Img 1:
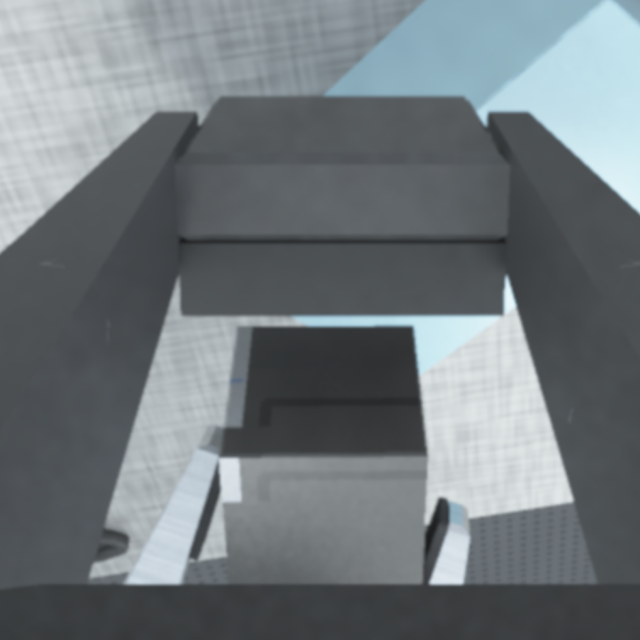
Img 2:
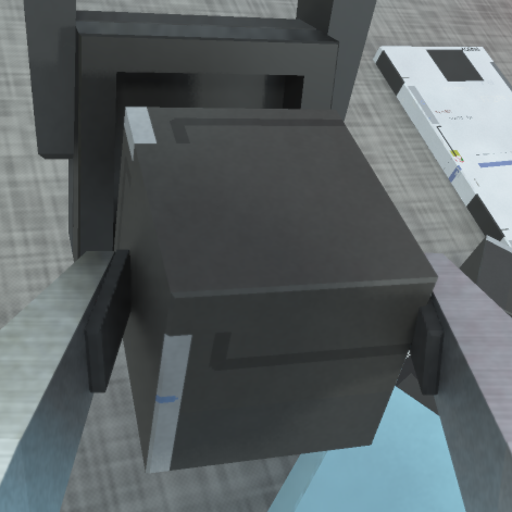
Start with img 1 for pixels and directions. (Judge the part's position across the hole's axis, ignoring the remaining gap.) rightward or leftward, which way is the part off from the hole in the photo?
leftward
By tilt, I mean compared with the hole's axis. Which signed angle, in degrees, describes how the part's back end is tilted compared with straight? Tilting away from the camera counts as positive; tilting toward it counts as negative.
+15°
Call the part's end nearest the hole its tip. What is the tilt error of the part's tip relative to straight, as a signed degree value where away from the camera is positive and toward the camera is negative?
-15°
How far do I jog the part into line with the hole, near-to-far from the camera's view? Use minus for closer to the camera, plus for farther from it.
+2 mm
